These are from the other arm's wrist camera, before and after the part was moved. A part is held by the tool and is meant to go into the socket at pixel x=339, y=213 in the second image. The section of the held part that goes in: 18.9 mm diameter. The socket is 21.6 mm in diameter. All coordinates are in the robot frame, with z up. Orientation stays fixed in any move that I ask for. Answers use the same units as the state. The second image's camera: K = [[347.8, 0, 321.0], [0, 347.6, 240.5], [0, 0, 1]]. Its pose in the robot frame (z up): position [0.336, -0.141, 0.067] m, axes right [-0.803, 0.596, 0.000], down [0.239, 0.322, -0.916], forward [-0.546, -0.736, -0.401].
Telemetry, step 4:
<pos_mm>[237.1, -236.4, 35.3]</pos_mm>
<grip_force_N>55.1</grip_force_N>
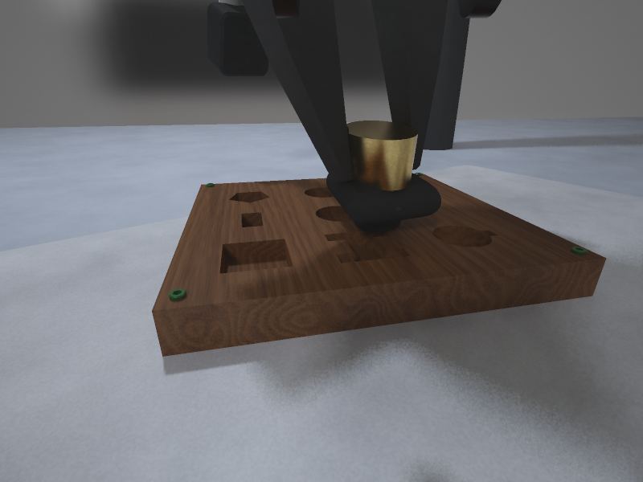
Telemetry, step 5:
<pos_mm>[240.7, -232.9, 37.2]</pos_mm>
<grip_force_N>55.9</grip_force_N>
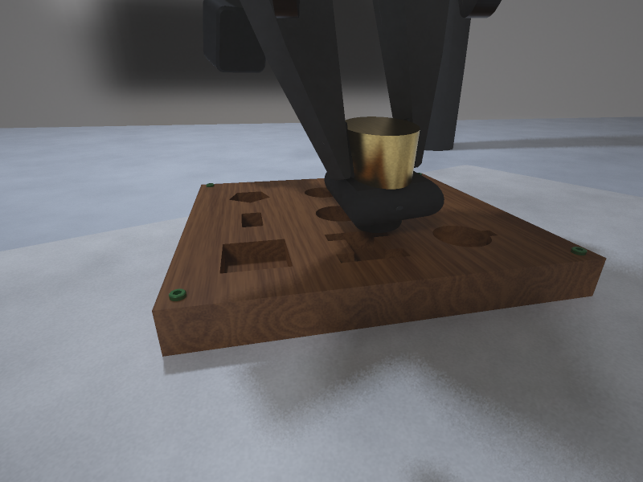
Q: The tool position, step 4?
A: [237.1, -236.4, 35.3]
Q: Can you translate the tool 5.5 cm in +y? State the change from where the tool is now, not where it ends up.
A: [0.0, 55.0, 0.0]
